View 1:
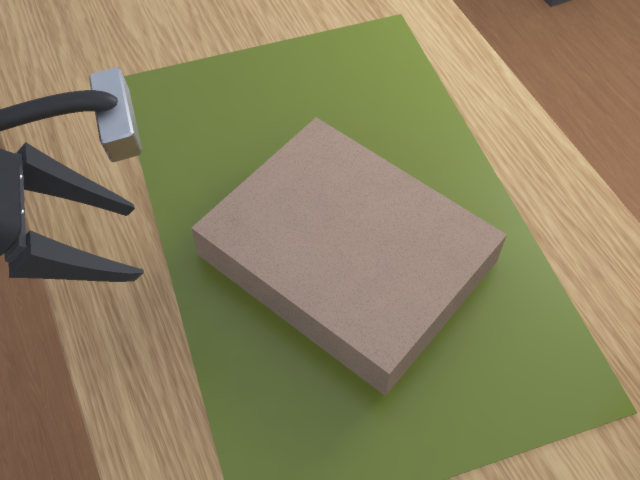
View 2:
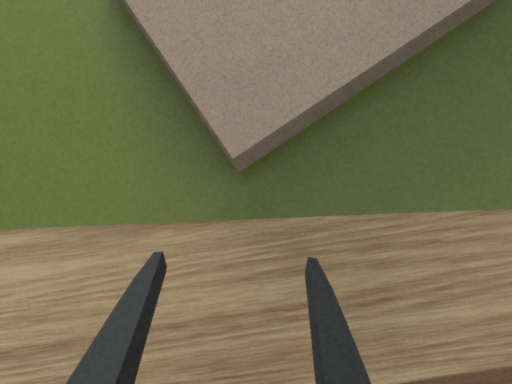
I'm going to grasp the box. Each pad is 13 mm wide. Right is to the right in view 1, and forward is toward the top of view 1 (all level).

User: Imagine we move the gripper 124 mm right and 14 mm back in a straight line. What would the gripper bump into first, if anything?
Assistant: The box
